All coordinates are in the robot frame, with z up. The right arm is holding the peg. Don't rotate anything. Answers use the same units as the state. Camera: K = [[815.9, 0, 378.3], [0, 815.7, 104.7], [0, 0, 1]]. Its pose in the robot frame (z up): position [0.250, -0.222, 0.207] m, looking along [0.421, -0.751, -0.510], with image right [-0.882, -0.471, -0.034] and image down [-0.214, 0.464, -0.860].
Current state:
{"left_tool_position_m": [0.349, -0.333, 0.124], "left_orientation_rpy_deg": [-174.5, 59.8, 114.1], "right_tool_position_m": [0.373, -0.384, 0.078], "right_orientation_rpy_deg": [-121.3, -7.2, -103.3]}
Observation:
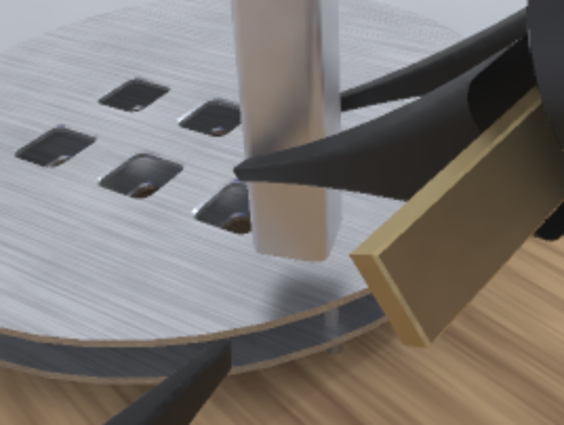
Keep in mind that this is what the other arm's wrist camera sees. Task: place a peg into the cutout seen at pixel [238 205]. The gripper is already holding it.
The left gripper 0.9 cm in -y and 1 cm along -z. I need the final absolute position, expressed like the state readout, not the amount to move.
[0.349, -0.342, 0.114]
